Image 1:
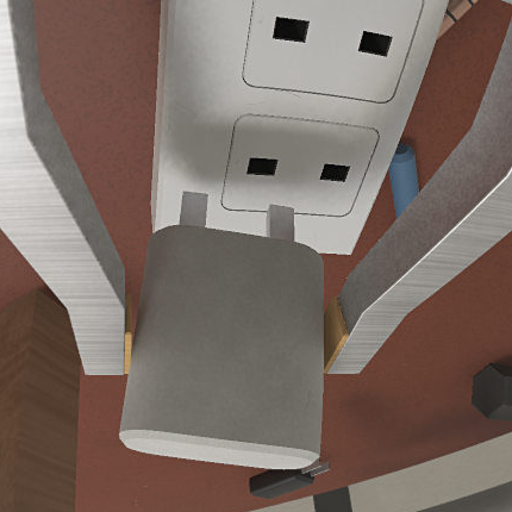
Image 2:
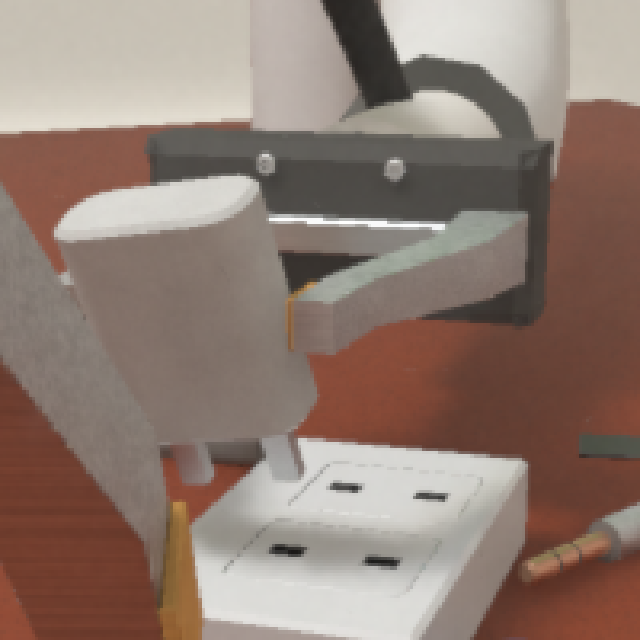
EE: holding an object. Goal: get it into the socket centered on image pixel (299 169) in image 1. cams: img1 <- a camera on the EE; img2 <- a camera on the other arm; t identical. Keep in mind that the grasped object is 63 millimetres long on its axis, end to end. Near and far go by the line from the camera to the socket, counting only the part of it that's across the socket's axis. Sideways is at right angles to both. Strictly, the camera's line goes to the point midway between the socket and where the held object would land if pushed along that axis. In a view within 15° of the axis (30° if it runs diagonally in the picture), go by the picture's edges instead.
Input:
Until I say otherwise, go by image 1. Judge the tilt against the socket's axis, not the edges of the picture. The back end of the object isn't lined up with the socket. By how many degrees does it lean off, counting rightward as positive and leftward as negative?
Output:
-14°
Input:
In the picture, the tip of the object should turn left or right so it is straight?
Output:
left
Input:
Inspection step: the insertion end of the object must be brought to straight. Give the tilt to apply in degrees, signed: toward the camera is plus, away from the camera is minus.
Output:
-9°
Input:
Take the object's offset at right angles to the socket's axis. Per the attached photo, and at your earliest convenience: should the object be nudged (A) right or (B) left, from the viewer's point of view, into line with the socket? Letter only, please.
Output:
A
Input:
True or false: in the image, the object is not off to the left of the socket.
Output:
False
